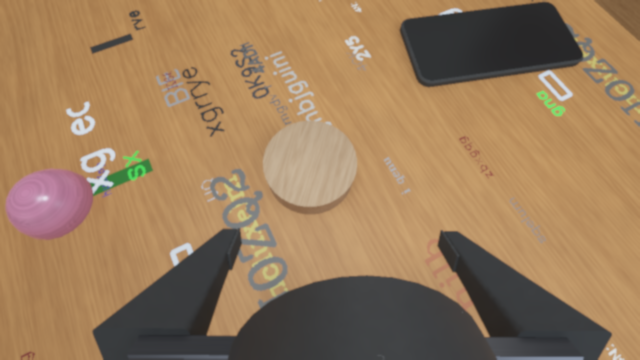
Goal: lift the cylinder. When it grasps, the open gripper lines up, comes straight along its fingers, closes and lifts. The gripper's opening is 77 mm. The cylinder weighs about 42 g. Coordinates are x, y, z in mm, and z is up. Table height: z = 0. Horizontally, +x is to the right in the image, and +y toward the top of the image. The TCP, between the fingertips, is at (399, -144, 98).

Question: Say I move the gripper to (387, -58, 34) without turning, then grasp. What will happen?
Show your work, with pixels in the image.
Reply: Open fingertips: (255, 126) and (368, 128)
Their height above the table: 34 mm
Way in: clear.
Between the pads: nothing. They close 14 mm to the side of it.
Answer: The fingers miss it, and close on air.

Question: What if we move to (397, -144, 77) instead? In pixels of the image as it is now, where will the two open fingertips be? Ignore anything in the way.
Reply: (247, 242) and (417, 244)

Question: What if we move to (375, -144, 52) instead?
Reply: (216, 251) and (362, 253)

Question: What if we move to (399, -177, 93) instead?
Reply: (236, 326) and (444, 328)

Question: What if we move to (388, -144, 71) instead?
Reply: (231, 246) and (394, 248)
